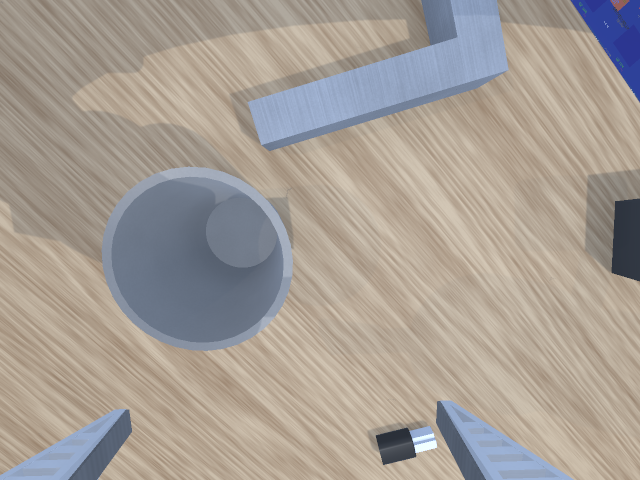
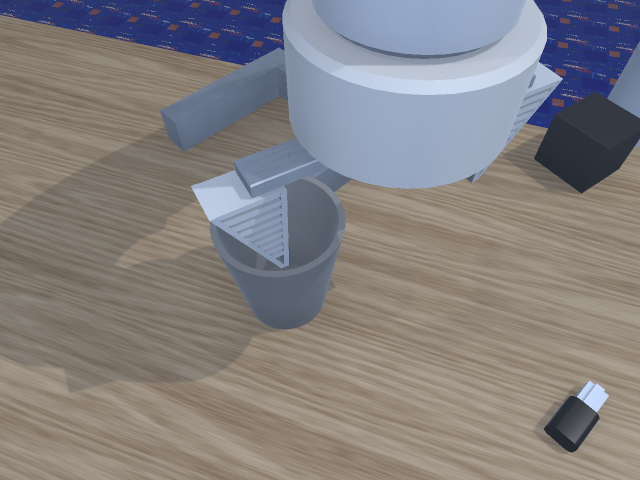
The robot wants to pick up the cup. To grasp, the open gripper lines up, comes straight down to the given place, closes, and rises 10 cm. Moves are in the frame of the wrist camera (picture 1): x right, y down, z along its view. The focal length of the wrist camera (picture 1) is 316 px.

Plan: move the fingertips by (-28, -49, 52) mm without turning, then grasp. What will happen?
It's held firmly, and lifts cleanly.

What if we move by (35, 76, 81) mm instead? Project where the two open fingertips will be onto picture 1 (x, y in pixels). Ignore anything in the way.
(279, 473) and (446, 468)

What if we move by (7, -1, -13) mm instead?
(126, 444) and (479, 434)
